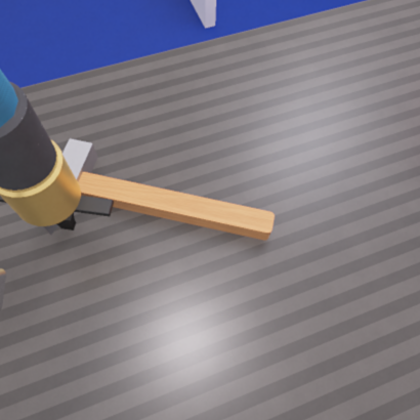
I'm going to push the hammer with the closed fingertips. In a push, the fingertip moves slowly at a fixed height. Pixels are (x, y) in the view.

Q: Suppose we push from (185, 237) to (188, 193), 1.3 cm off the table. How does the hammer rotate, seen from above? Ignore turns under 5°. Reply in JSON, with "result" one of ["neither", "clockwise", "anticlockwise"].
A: {"result": "anticlockwise"}
